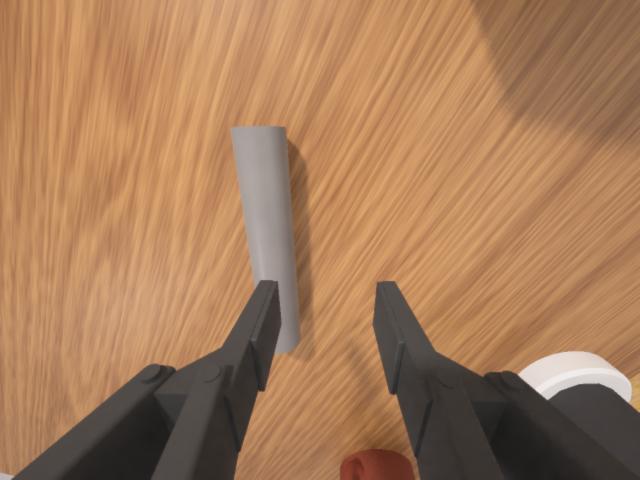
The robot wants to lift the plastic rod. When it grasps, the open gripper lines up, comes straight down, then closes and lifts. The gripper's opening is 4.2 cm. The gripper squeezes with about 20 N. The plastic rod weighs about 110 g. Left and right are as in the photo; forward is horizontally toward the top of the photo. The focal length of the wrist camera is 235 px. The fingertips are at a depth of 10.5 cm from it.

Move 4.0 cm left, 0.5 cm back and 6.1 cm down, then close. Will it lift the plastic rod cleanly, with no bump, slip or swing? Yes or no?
Yes
